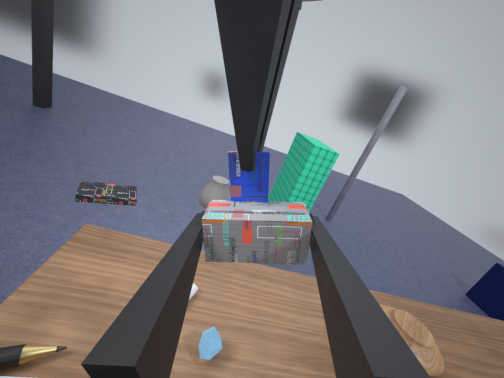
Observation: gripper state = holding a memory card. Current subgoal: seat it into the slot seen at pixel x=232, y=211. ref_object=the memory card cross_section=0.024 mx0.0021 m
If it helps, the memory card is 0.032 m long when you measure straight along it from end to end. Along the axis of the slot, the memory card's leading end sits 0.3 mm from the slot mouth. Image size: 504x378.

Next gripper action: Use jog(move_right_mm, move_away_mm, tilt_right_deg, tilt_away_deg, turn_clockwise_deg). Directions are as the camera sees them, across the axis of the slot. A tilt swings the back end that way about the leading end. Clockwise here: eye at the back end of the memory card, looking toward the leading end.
jog(-10.3, -14.0, 1, 2, 0)
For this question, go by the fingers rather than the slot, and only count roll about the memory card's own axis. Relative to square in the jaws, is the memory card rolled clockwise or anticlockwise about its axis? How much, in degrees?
17 degrees anticlockwise
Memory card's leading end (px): (249, 201)
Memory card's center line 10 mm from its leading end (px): (249, 186)
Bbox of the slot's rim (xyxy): [210, 210, 253, 213]
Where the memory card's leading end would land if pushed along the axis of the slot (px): (249, 201)
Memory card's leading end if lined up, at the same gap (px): (232, 211)
